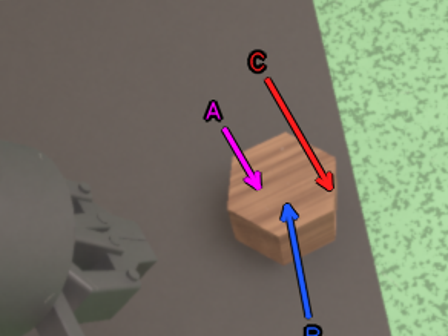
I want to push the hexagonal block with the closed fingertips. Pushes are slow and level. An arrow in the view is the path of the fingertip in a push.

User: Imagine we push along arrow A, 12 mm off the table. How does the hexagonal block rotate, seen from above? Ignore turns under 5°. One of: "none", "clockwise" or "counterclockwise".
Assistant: counterclockwise
